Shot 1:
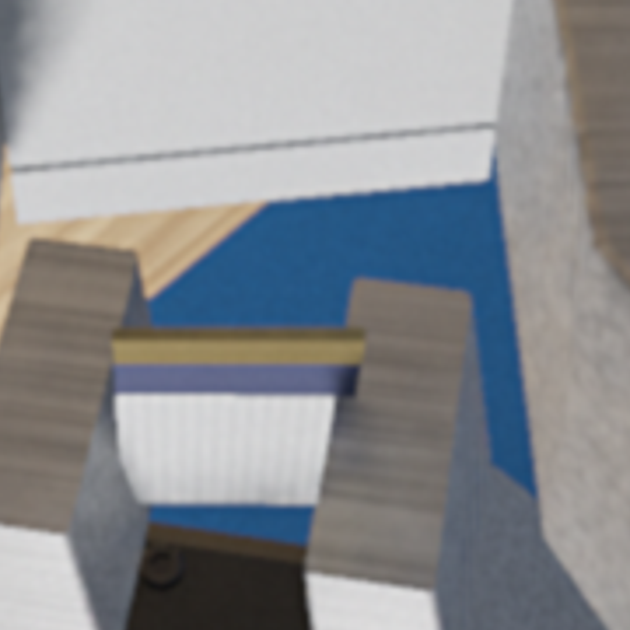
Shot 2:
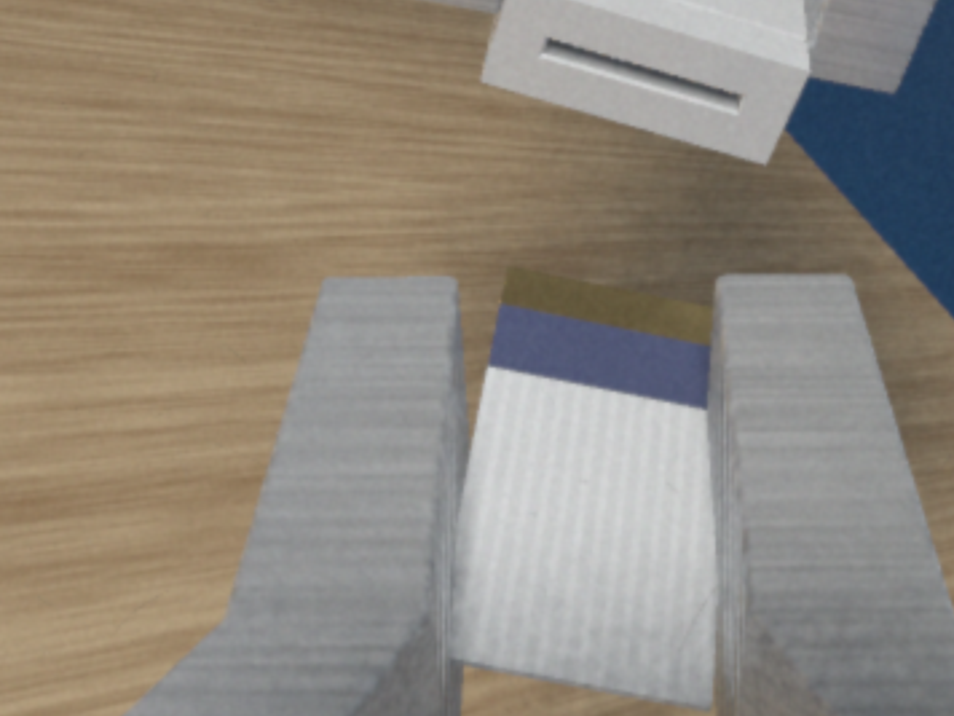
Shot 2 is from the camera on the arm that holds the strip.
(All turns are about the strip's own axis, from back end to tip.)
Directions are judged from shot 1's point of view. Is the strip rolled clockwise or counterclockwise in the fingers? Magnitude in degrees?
counterclockwise, 10 degrees
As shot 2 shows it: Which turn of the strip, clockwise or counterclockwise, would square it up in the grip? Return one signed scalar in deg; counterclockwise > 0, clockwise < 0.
10
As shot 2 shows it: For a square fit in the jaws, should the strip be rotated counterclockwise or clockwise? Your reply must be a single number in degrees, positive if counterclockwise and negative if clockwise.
10
